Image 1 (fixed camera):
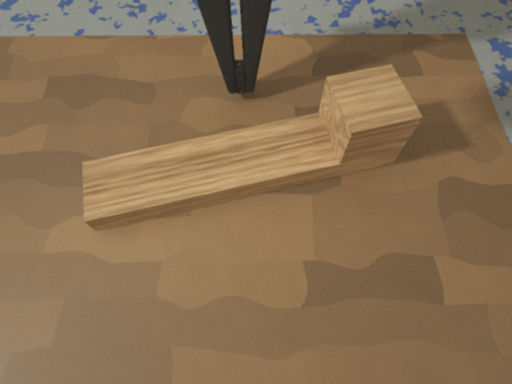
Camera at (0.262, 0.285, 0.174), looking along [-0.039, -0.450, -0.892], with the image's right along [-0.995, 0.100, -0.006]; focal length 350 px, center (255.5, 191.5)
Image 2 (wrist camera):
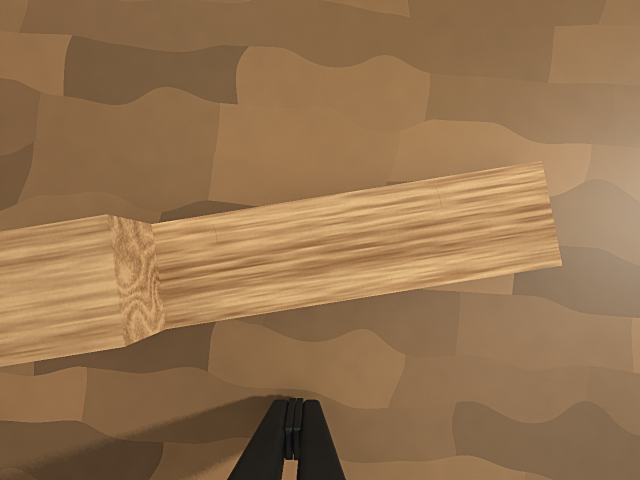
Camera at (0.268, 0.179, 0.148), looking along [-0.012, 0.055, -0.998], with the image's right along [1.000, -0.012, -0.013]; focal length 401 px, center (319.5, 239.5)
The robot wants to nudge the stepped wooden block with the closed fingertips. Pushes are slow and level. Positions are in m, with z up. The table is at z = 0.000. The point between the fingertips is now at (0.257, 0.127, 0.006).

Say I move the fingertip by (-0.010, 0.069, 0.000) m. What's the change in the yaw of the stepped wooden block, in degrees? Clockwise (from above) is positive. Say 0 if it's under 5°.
-23

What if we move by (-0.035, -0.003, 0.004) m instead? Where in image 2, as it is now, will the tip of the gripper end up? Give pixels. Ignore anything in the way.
(191, 425)

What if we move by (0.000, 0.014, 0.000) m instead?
(296, 372)
